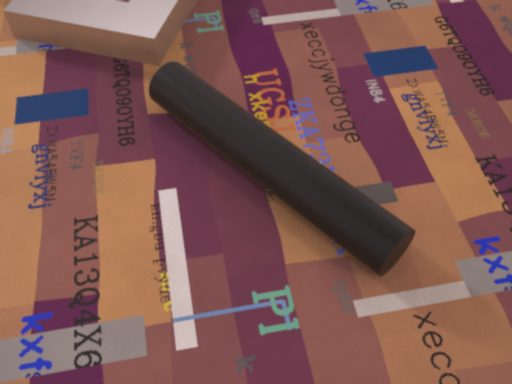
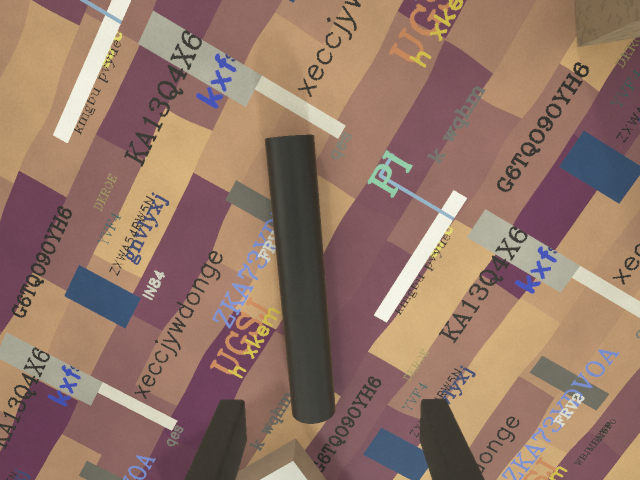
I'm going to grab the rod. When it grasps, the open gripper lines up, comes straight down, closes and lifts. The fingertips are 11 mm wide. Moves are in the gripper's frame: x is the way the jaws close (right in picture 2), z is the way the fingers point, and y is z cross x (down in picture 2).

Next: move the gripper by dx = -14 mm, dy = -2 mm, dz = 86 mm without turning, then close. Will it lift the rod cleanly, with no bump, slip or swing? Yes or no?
No

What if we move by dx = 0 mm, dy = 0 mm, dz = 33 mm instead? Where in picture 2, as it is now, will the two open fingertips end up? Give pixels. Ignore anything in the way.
(266, 355) and (397, 354)

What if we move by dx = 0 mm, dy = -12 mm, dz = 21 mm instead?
(258, 333) and (404, 332)

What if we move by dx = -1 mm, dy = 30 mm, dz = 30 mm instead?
(267, 447) and (394, 447)

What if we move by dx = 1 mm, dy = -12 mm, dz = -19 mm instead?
(227, 426) and (448, 426)
